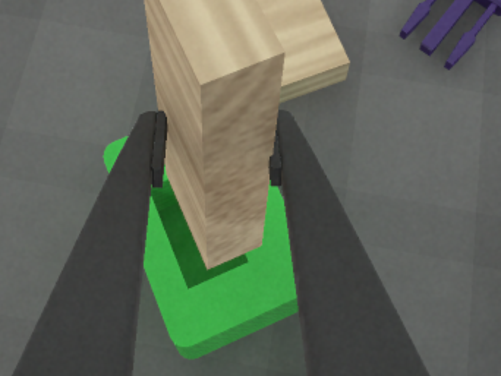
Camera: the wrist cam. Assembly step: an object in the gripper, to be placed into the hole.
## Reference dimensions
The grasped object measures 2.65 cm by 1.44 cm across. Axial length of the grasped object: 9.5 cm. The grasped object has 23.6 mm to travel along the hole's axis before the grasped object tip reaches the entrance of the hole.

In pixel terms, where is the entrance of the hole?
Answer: (197, 224)
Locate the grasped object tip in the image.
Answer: (212, 209)
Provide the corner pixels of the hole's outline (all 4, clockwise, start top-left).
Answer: (148, 187), (206, 163), (248, 262), (187, 289)
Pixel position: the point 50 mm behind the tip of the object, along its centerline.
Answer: (211, 123)
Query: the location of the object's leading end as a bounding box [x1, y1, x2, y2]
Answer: [166, 153, 261, 269]
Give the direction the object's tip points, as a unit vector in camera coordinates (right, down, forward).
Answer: [0.00, 0.56, 0.83]
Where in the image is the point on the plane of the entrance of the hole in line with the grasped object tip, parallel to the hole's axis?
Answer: (215, 231)
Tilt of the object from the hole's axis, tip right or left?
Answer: Left
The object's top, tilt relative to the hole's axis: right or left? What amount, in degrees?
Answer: Right, 2 deg
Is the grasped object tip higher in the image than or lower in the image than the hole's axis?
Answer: Lower
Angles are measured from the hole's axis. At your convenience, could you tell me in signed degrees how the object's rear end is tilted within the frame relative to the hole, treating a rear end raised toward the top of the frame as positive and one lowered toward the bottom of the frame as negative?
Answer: +5°
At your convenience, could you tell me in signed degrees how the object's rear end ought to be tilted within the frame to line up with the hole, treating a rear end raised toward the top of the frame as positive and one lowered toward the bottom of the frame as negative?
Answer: -5°
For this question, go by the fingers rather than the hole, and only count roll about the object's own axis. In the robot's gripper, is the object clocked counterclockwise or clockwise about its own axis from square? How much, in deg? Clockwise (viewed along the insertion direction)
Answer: Counterclockwise, 23 deg
